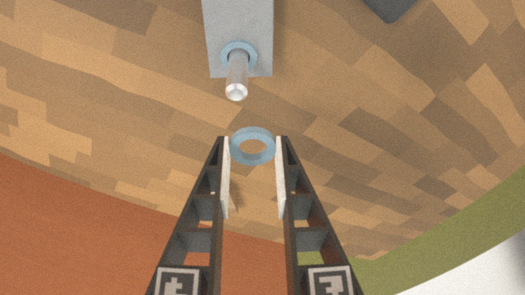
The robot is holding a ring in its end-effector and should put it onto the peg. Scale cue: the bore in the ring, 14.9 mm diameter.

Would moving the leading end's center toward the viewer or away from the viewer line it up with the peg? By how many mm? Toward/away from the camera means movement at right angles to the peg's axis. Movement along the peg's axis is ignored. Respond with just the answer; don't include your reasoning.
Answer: 12 mm toward
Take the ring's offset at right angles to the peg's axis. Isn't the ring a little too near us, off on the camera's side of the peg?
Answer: No
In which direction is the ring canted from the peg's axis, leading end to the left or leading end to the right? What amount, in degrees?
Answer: 0°
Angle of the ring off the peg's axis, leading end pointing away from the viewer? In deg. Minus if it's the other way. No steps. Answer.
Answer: 3
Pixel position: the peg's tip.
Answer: (236, 94)
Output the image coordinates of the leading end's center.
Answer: (252, 143)
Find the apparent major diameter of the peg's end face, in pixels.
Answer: 15
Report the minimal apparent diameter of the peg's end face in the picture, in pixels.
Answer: 12
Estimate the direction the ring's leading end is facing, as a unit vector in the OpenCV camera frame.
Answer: [-0.02, -0.70, 0.71]
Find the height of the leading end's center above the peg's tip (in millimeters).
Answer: 25
